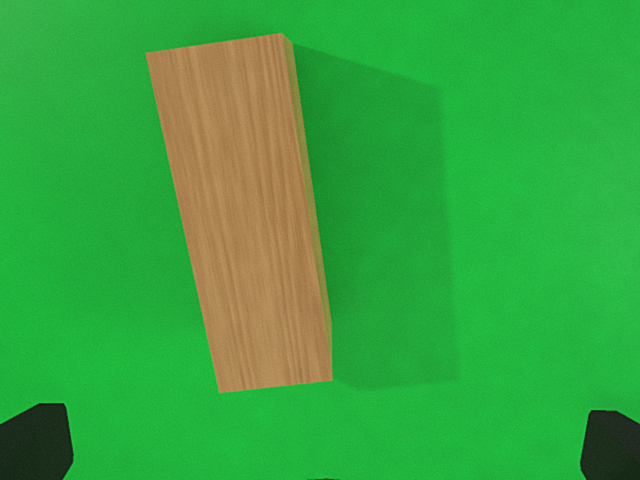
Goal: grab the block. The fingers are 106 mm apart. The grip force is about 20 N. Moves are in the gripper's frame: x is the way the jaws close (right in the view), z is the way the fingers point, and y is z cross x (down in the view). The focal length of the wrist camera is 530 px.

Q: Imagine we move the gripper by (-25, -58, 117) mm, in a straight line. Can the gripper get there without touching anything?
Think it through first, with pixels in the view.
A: Path of the gripper's tip: (325, 434) to (264, 110)
Height above the table: 137 mm to 19 mm
Nothing is in the way.
Answer: Yes

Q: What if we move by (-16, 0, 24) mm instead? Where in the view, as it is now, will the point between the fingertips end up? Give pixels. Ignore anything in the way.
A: (262, 369)

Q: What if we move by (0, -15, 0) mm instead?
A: (326, 371)
